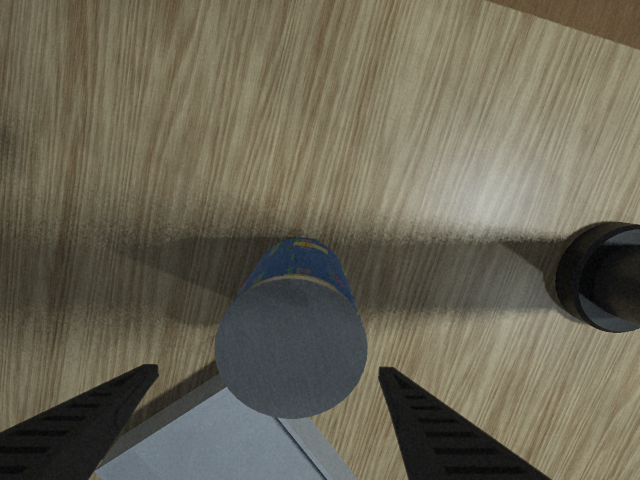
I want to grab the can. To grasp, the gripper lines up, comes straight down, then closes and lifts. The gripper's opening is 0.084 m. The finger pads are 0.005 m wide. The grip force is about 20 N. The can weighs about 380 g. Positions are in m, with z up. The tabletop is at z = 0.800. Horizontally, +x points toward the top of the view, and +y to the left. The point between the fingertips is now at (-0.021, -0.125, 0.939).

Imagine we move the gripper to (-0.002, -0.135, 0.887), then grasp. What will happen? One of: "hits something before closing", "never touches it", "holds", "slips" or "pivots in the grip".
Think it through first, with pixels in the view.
Open fingertips: (220, 278) and (376, 281)
Their height above the table: 0.087 m
Way in: clear.
The fingers overlap it by 0.023 m from their tips.
They meet a corner or a slope.
That's too steep for friction to hold.
Answer: slips

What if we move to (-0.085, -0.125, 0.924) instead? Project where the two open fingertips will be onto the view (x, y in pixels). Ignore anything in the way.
(187, 474) and (366, 474)

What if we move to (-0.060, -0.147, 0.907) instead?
(240, 400) and (404, 401)

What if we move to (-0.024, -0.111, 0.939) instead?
(121, 376) and (341, 379)

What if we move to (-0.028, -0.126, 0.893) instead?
(203, 329) and (361, 331)
